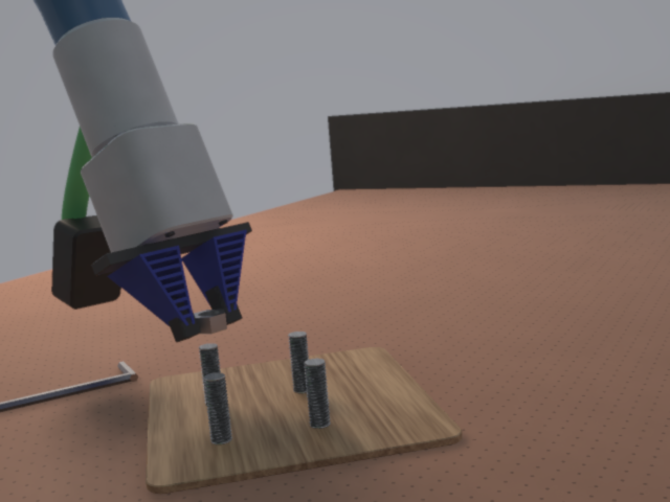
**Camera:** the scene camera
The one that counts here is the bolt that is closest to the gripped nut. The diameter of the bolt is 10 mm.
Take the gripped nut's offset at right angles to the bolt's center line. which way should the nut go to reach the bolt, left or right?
left
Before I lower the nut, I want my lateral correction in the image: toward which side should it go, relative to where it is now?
The left.
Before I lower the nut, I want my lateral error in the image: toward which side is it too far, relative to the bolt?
The right.
